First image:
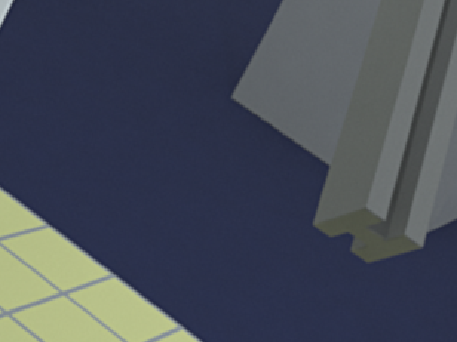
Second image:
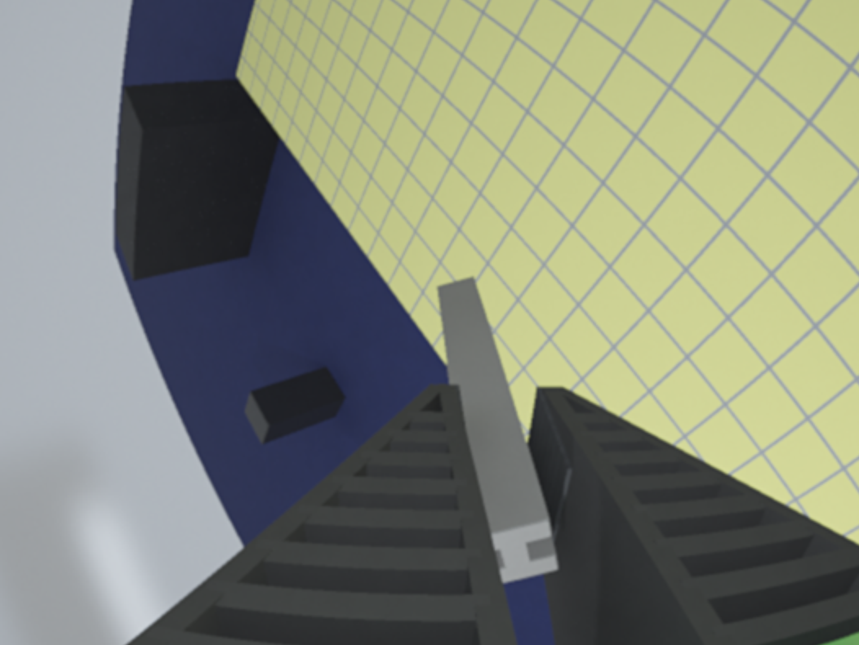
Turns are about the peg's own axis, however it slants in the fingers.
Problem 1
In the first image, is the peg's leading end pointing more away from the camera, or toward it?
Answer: Toward
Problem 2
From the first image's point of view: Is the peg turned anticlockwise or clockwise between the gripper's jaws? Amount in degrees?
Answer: 18° clockwise
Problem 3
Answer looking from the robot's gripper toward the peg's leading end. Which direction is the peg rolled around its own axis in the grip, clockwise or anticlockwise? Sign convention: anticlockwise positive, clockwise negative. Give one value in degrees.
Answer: 18
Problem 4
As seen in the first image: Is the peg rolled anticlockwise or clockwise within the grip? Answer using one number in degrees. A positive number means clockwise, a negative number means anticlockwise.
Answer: 18
